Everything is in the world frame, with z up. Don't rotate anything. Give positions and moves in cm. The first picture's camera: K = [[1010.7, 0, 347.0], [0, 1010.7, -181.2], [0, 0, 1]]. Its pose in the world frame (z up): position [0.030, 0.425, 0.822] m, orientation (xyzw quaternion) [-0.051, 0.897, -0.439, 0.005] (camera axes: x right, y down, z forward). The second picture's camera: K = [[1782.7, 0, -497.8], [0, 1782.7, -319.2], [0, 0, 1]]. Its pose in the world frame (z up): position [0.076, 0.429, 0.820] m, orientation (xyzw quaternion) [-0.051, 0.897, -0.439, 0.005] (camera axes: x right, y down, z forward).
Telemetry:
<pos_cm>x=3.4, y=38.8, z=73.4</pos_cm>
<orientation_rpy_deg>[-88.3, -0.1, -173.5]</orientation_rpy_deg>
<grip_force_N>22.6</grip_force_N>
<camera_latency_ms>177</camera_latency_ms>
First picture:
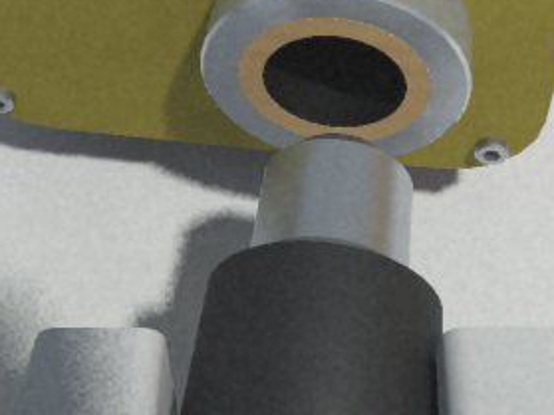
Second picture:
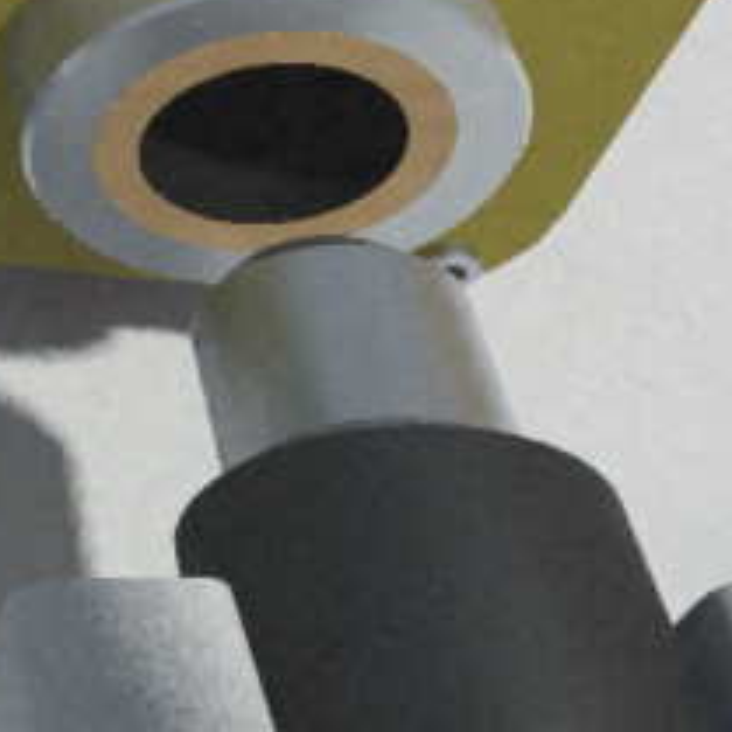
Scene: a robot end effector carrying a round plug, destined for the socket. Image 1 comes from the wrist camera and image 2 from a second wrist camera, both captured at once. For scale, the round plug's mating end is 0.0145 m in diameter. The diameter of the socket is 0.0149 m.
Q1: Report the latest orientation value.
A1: [-88.3, -0.1, -173.5]
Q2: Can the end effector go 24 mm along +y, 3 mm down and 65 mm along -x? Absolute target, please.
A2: x=-3.1, y=41.2, z=73.1
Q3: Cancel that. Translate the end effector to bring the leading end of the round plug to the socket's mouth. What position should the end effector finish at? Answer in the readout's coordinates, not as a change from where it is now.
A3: x=3.5, y=38.0, z=73.7
